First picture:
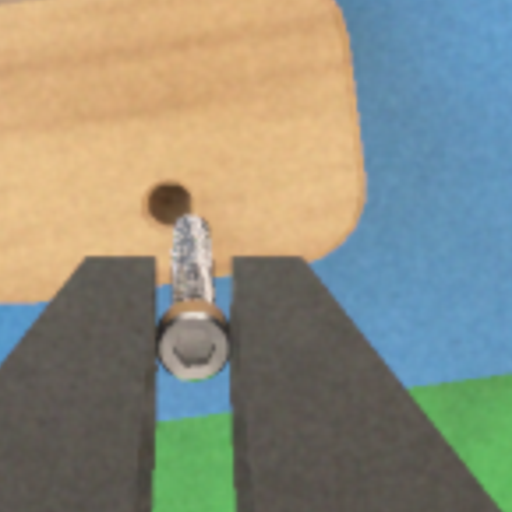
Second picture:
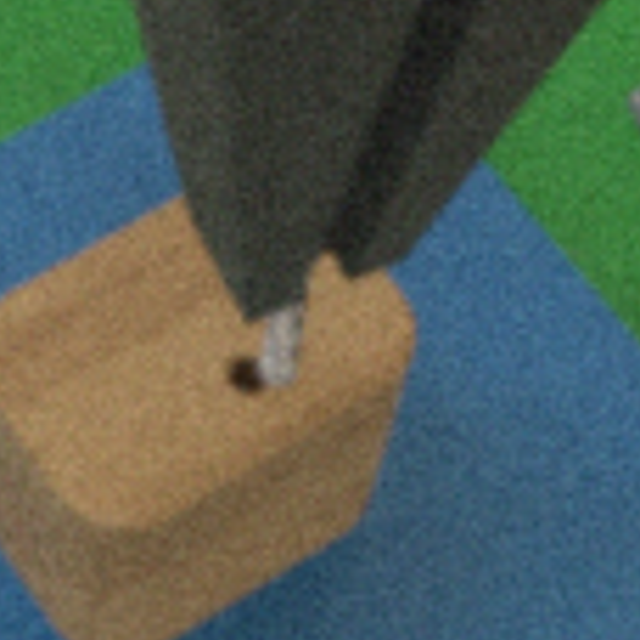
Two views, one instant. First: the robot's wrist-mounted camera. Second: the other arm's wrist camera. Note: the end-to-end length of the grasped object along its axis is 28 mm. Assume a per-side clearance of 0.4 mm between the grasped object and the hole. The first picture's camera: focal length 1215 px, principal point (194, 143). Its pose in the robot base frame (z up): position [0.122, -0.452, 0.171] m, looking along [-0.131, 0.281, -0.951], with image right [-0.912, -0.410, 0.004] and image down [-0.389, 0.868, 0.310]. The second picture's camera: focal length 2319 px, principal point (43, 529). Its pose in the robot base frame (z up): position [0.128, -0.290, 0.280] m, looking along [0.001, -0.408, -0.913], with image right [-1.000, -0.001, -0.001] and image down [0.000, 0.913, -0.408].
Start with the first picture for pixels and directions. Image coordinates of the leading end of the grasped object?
(191, 232)
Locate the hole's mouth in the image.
(170, 207)
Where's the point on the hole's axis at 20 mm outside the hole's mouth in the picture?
(166, 288)
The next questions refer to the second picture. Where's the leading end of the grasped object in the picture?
(278, 372)
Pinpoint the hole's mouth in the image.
(251, 372)
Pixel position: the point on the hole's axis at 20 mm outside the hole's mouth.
(266, 280)
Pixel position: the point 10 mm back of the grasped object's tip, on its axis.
(285, 324)
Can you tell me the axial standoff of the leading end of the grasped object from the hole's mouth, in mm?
1.8 mm
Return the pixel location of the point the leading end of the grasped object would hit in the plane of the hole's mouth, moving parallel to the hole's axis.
(277, 380)
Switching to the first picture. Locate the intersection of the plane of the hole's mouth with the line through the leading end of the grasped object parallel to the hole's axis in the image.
(191, 225)
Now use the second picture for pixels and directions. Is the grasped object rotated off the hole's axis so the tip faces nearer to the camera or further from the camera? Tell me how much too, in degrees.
nearer, 3°
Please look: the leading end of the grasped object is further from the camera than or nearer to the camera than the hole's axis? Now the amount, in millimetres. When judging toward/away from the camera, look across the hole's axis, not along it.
nearer, 0.4 mm
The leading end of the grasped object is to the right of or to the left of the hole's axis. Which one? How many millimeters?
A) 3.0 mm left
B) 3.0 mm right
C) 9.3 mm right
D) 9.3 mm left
B
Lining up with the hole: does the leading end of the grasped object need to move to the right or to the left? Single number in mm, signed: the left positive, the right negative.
3.0
